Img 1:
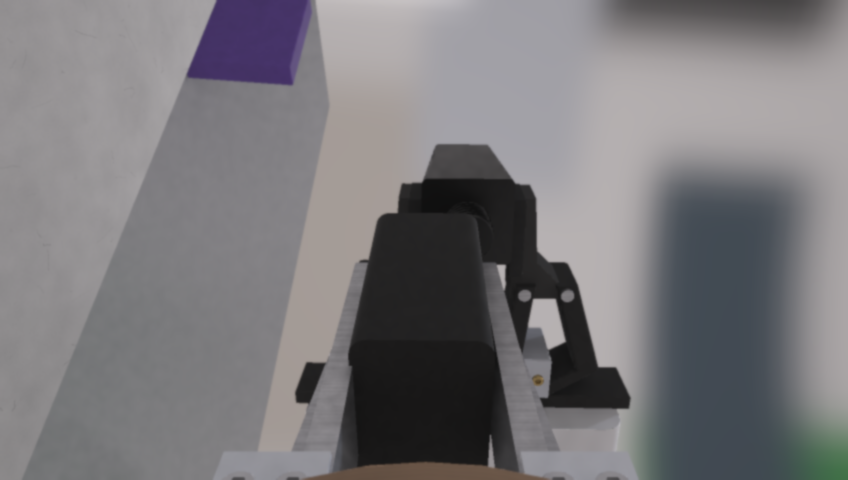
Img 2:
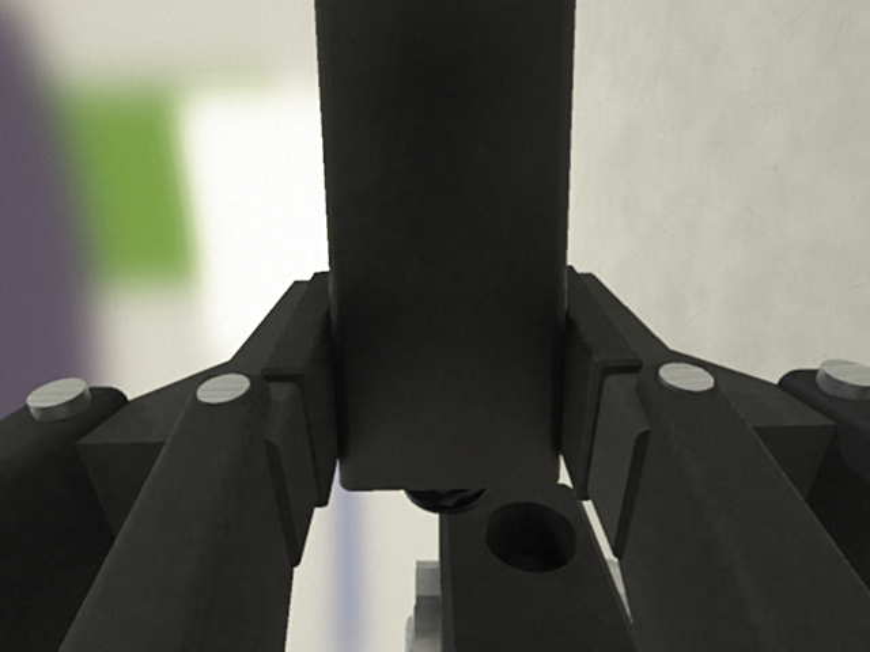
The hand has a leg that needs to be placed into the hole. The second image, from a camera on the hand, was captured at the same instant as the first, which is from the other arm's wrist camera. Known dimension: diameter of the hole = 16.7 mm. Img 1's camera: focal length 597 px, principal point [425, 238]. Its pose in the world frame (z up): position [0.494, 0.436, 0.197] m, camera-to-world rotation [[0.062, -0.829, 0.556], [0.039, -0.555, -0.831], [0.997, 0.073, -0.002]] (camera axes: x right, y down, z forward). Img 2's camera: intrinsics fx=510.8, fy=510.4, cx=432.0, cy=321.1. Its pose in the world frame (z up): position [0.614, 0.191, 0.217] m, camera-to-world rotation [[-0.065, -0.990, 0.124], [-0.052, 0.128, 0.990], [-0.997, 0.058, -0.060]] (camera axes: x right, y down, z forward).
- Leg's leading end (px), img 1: [469, 238]
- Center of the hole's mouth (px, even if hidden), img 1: [420, 257]
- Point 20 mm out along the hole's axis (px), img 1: [422, 228]
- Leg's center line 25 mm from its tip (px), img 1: [466, 211]
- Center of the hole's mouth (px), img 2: [529, 534]
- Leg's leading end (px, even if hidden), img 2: [446, 481]
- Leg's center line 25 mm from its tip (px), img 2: [445, 358]
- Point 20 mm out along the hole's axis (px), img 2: [536, 441]
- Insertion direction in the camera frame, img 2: [0.02, 0.93, 0.38]
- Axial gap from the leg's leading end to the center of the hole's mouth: 11.3 mm
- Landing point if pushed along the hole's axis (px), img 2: [447, 532]
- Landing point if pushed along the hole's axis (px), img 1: [470, 255]

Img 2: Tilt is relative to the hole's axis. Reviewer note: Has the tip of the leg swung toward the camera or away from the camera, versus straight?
The tip has swung 5° away from the camera.

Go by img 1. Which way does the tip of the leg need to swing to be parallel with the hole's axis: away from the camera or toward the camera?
Away

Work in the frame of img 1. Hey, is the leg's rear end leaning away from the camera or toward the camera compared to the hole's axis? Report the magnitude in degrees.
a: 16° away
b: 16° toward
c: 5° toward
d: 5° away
d
